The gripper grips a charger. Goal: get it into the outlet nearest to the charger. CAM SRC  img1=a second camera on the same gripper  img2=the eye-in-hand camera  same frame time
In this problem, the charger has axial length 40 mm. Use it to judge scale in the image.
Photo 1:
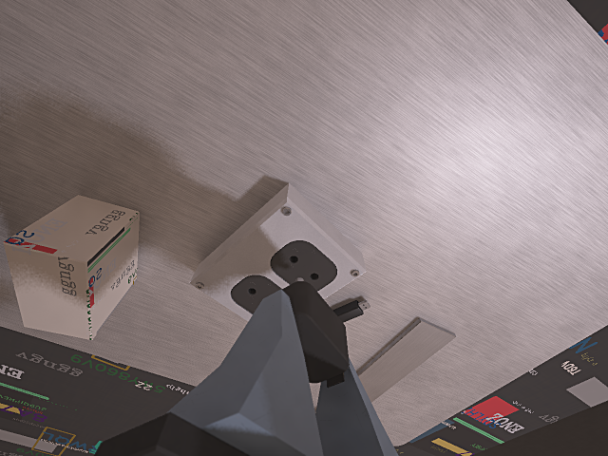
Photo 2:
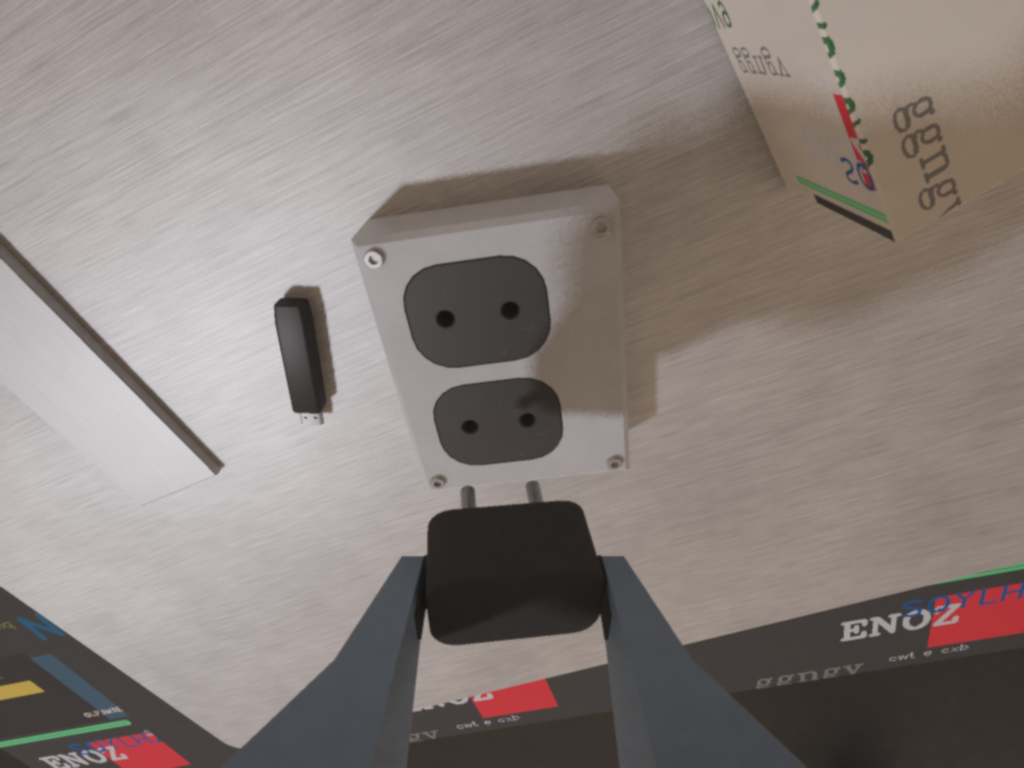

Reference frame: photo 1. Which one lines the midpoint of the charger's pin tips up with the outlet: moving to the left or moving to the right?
left
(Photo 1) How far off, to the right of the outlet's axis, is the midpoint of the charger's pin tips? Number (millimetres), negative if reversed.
3
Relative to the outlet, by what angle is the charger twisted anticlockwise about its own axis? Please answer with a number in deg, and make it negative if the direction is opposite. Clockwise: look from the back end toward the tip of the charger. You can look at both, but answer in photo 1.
-8.2
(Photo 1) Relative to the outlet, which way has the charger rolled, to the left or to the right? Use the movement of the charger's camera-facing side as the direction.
right
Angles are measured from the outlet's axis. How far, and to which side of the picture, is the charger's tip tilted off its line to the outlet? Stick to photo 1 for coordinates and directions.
2.5° to the right
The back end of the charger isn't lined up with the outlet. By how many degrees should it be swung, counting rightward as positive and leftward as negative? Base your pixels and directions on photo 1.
+2.5°
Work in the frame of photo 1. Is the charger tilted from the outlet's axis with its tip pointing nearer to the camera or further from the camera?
further
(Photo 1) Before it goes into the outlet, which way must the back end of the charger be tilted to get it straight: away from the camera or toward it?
The back end must be tilted 6.1° away from the camera.
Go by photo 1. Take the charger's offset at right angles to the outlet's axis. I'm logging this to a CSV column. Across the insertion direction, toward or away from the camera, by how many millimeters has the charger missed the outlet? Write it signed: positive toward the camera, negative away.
3
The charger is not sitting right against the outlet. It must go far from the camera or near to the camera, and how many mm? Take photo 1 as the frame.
Far from the camera, by 3 mm.
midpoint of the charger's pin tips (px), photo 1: [309, 292]
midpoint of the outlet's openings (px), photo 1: [304, 268]
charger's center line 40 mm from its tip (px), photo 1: [306, 350]
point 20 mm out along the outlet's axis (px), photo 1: [303, 290]
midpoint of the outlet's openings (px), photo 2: [498, 423]
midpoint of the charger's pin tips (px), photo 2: [500, 487]
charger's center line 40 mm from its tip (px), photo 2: [516, 610]
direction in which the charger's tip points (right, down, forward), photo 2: [-0.11, -0.54, 0.83]
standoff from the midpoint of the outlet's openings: 25 mm
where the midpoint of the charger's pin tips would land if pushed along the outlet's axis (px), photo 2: [501, 435]
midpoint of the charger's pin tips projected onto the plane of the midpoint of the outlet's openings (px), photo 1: [309, 264]
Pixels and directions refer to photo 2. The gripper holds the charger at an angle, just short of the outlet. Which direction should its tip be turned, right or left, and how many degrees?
Right, 6.5 degrees
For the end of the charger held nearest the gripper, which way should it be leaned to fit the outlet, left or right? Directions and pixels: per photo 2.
left
